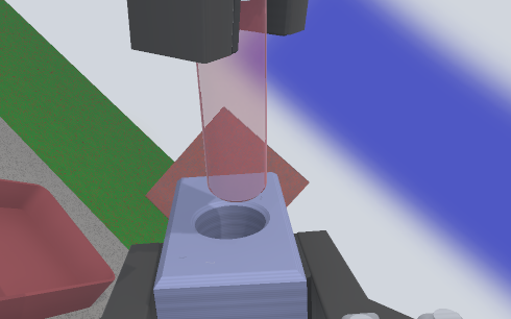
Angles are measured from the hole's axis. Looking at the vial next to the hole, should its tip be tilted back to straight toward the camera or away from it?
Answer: Its tip should be tilted back toward the camera.
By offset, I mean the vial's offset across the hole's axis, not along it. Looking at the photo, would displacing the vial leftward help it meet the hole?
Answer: Yes
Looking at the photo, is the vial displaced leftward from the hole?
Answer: No
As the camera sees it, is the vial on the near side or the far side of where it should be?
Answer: the near side
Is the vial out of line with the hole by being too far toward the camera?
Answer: Yes
